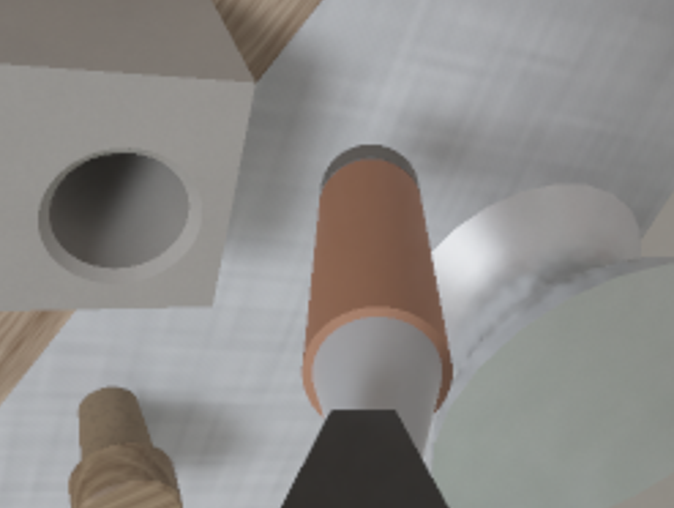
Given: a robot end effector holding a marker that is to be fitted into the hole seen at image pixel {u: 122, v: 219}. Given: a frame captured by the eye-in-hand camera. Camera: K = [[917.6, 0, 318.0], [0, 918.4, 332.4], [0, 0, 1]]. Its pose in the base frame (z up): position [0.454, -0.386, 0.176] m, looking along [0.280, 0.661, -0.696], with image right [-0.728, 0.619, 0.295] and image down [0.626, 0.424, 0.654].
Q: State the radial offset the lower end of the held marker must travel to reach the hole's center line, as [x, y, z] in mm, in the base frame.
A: [33.9, -27.8, 0.0]
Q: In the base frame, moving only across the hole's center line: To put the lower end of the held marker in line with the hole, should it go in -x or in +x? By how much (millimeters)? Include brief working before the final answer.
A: Move right ≈ -42.3 mm, along [-0.91, 0.41, 0.00]
Move away from the camera ≈ -11.5 mm, along [0.41, 0.91, 0.00]
x: -42.3 × -0.91 + -11.5 × 0.41 = 33.8 mm
Final answer: +x, 33.8 mm
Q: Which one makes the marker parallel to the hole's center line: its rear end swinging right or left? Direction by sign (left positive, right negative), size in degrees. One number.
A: -13
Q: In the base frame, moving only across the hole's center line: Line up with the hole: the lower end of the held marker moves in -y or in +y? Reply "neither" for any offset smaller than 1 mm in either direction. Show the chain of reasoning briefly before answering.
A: Move right ≈ -42.3 mm, along [-0.91, 0.41, 0.00]
Move away from the camera ≈ -11.5 mm, along [0.41, 0.91, 0.00]
y: -42.3 × 0.41 + -11.5 × 0.91 = -27.8 mm
Final answer: -y
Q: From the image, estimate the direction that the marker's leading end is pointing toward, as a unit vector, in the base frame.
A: [-0.07, 0.41, -0.91]
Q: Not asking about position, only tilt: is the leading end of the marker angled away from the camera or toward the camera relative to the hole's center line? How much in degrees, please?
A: away, 21°
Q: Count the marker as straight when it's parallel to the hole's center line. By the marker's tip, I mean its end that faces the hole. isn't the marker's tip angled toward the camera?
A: no
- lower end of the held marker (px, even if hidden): (369, 190)
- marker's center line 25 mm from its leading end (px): (371, 243)
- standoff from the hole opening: 5.5 mm
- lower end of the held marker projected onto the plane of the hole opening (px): (359, 174)
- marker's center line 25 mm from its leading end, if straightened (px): (421, 275)
